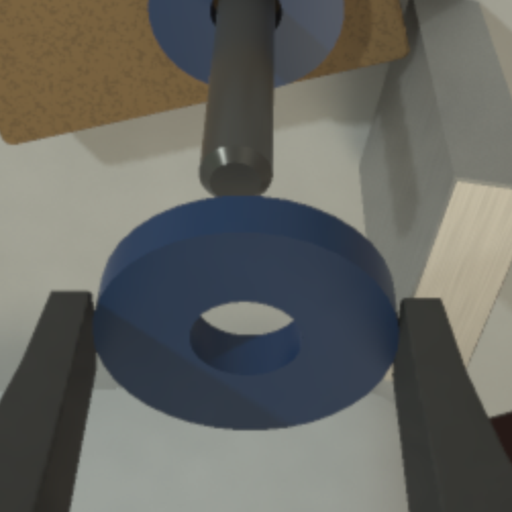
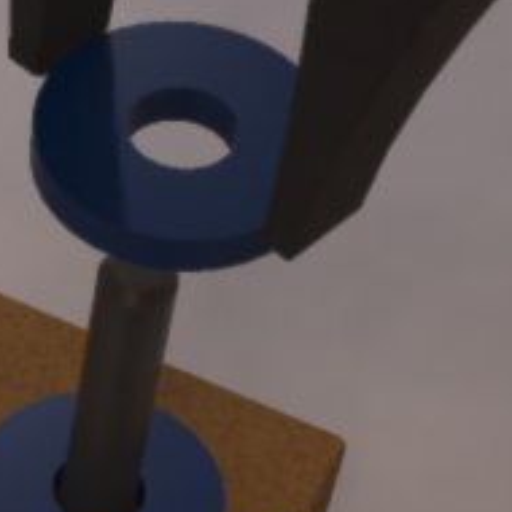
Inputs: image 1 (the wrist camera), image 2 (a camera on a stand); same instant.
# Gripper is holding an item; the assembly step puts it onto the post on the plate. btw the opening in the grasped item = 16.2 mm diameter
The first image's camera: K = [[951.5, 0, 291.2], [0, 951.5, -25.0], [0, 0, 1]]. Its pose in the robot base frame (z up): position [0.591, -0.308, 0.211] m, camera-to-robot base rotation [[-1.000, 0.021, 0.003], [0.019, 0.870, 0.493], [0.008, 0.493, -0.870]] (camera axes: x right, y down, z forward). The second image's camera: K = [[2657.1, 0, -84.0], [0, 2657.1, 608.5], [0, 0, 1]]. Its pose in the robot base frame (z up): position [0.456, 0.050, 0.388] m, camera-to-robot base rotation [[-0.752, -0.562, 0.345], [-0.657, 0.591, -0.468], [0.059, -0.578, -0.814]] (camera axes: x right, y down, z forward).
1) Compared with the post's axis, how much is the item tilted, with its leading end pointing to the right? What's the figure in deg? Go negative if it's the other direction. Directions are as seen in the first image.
1
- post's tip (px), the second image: (140, 268)
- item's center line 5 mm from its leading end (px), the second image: (181, 136)
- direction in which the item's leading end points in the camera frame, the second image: [-0.02, 0.56, 0.83]
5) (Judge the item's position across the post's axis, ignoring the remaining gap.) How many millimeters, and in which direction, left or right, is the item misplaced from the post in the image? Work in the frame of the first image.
3 mm, right
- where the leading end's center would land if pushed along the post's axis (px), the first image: (252, 182)
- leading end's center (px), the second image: (177, 160)
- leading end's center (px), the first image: (248, 299)
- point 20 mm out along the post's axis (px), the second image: (157, 176)
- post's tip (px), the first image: (235, 182)
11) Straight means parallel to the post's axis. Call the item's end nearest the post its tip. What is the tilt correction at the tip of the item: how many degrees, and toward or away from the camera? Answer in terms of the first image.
3° away from the camera
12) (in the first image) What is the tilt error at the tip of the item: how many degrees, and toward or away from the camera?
3° toward the camera
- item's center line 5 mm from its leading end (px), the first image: (246, 328)
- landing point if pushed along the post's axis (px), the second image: (154, 279)
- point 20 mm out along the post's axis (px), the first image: (229, 271)
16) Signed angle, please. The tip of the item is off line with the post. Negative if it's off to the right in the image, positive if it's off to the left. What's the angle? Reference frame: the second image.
-2°
